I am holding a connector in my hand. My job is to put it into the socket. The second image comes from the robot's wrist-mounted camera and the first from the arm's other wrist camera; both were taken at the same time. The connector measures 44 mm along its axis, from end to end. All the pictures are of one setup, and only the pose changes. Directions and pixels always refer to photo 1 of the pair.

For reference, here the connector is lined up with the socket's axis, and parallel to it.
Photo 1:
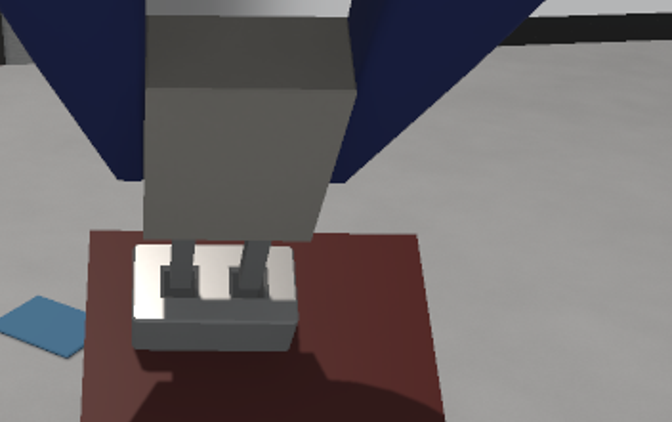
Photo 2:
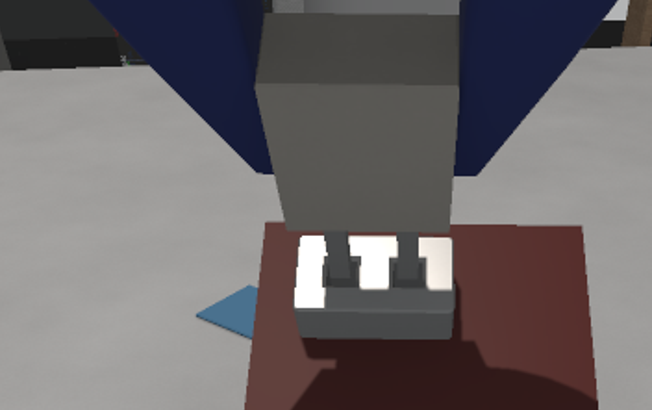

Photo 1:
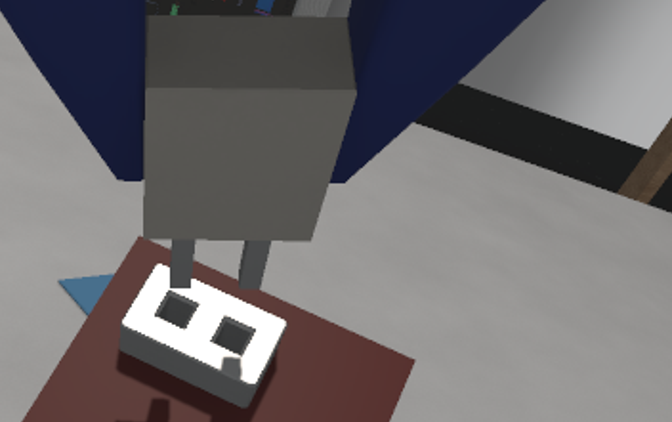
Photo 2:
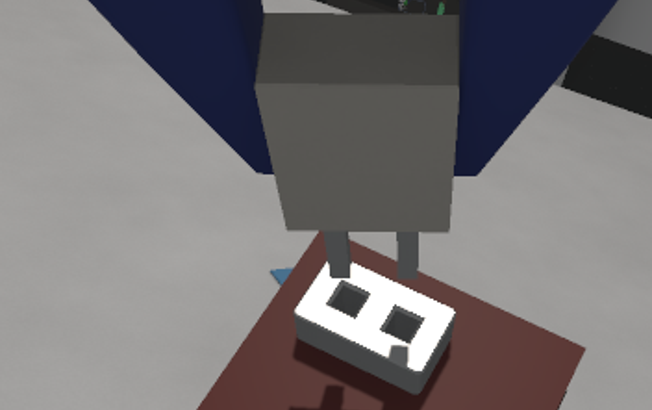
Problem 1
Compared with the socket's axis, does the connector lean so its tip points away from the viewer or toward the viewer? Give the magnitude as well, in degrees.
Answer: toward, 1°
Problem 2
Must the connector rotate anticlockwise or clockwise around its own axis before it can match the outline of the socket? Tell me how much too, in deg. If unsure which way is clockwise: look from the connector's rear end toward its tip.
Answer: clockwise, 26°
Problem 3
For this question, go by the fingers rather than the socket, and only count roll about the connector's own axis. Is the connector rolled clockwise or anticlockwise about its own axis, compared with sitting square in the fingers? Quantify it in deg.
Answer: 0°
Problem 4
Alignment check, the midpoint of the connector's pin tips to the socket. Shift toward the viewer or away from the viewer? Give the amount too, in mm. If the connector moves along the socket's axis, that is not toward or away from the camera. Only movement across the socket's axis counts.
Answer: away, 0.6 mm

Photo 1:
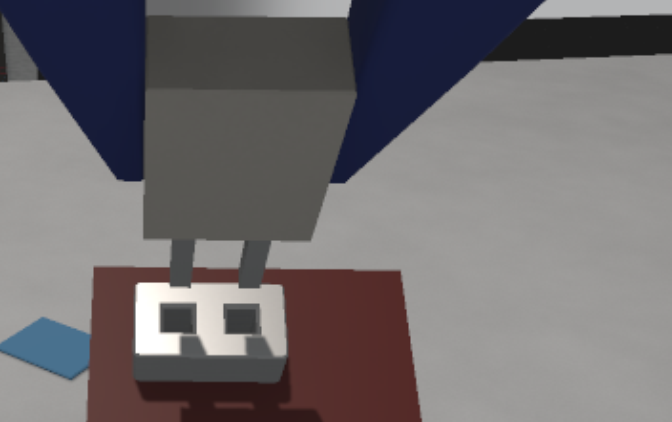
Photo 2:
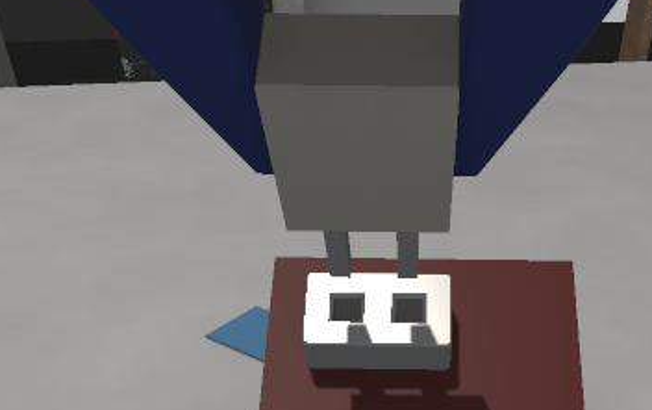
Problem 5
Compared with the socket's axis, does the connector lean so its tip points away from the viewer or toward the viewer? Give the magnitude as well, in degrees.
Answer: 0°
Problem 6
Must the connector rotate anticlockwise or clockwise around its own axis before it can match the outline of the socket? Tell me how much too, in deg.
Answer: 0°
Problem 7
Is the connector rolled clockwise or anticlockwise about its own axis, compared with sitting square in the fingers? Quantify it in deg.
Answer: 0°
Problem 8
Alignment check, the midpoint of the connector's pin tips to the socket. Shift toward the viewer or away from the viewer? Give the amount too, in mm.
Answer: toward, 0.4 mm

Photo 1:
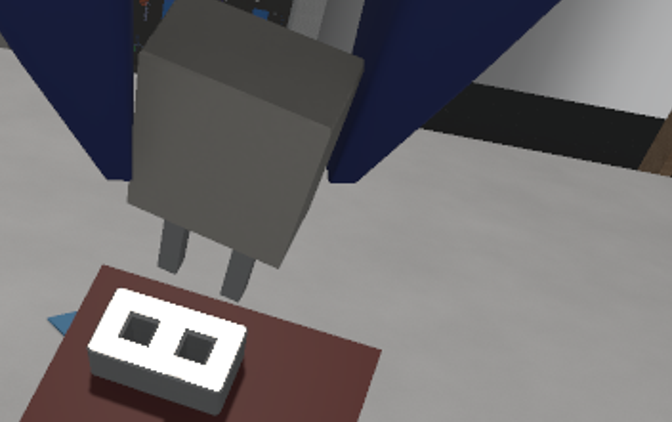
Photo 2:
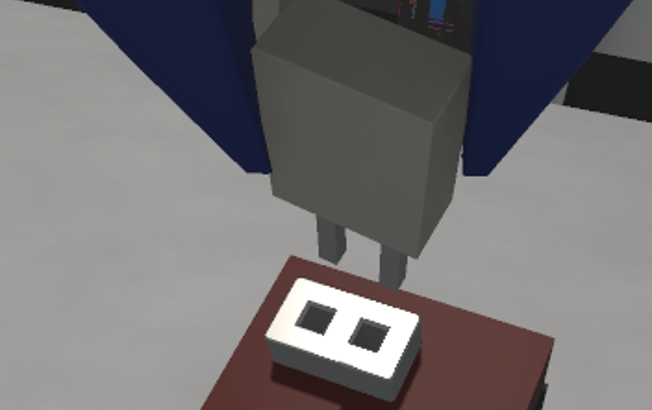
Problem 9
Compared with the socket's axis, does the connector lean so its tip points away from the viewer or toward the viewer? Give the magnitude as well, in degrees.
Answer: away, 2°
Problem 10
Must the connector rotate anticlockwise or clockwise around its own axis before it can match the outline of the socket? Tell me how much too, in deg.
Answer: anticlockwise, 3°
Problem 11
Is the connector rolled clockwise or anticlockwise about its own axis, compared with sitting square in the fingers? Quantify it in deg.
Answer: clockwise, 25°
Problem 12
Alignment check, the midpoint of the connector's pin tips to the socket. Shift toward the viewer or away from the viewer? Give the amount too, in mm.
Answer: away, 0.7 mm

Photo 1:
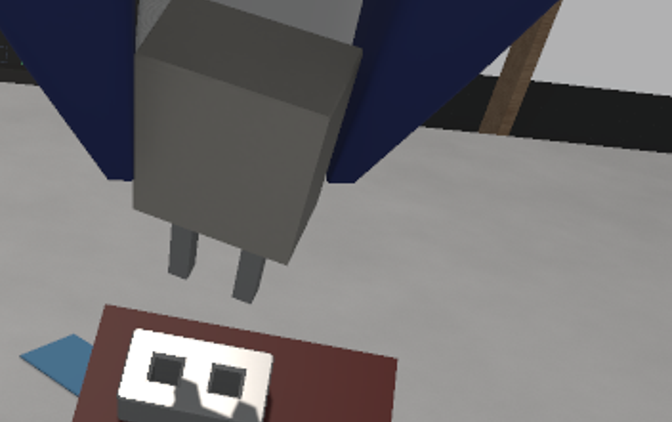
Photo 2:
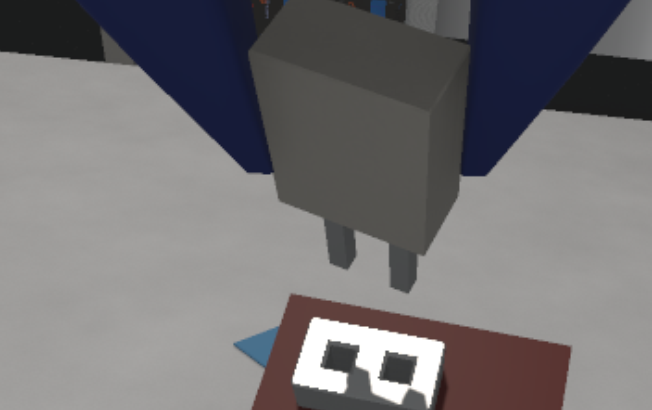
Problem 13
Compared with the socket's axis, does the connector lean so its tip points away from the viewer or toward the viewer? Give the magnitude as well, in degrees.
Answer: 0°
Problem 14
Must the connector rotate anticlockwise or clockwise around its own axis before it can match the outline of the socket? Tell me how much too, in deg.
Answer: anticlockwise, 13°
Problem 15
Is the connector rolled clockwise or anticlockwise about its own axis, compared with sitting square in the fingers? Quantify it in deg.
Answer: clockwise, 24°
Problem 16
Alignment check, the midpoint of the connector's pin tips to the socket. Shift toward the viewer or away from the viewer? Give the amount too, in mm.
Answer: toward, 6.7 mm

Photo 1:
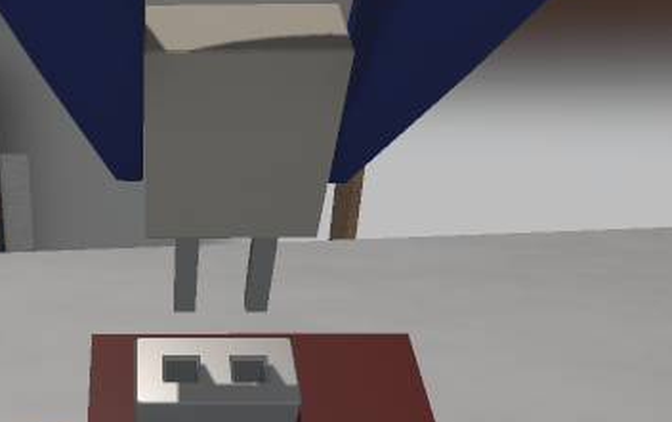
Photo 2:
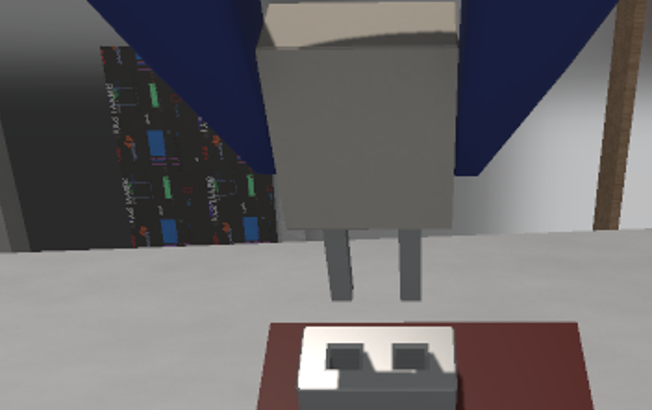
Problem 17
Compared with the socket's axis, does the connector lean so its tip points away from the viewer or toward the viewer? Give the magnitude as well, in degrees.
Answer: 0°
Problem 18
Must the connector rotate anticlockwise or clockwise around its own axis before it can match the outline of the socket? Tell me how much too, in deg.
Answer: anticlockwise, 1°
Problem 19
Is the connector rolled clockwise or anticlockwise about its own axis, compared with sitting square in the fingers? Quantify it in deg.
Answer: 0°
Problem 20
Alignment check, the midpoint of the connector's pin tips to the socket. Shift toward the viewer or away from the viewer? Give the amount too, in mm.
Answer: toward, 4.9 mm
